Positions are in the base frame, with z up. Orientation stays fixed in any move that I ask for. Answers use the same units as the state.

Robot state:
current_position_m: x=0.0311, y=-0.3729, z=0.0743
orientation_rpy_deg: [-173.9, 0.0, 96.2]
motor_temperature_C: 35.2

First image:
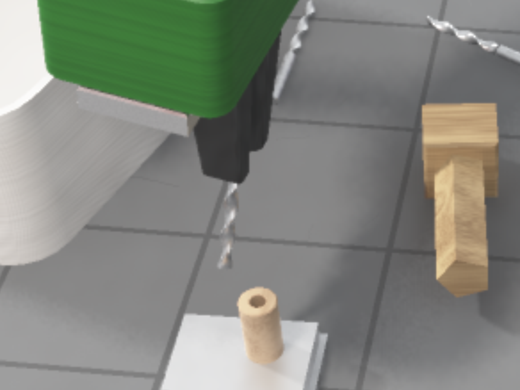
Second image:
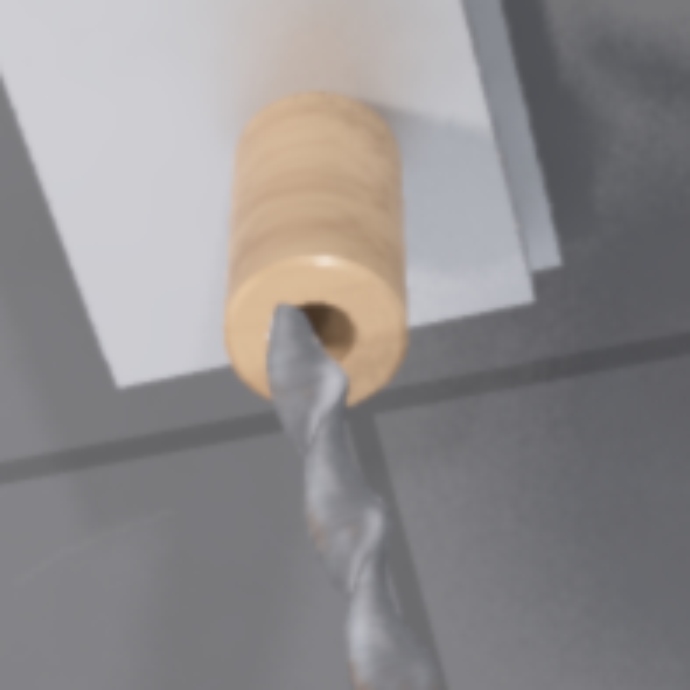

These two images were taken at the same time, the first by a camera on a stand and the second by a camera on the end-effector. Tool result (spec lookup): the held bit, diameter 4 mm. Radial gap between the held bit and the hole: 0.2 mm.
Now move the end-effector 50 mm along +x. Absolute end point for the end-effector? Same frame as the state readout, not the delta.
x=0.0811, y=-0.3729, z=0.0743
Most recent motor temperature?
35.2 C
